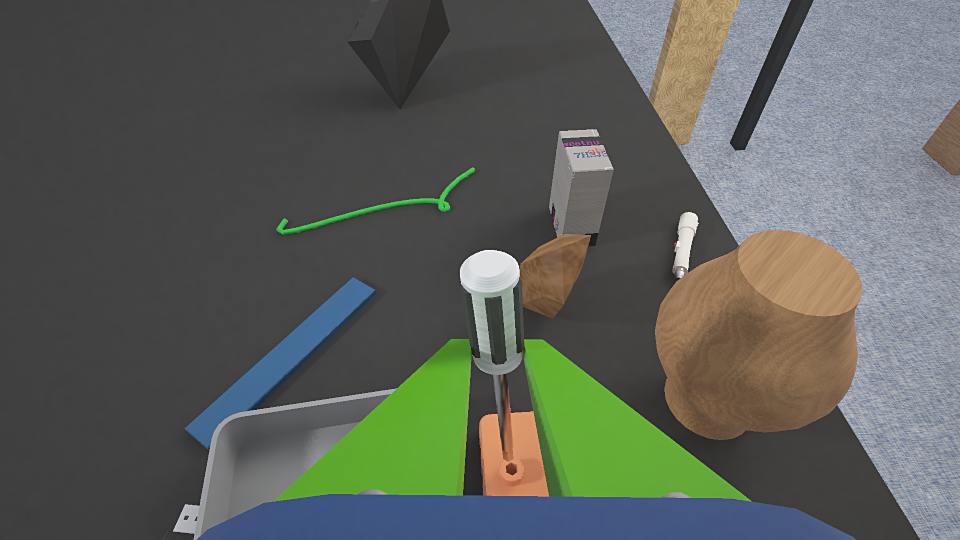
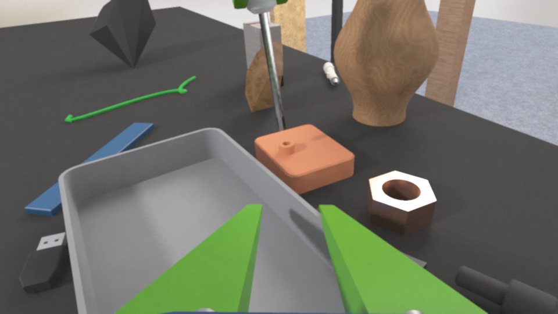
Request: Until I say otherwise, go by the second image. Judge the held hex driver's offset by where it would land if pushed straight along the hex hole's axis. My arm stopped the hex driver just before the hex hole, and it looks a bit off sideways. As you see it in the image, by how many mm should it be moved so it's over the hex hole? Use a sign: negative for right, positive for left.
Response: -2.4 mm
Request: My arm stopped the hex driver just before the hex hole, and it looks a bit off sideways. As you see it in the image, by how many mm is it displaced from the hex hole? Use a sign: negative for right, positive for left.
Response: +2.4 mm
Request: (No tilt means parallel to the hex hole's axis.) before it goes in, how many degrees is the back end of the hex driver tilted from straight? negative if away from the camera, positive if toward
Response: -2°
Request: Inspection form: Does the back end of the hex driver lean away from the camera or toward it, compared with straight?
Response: The back end leans 2° away from the camera.
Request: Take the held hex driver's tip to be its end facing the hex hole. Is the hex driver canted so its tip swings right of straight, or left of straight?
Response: Right
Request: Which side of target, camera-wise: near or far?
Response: Far.
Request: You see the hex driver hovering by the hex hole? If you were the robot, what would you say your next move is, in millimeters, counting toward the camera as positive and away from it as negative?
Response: +0.9 mm
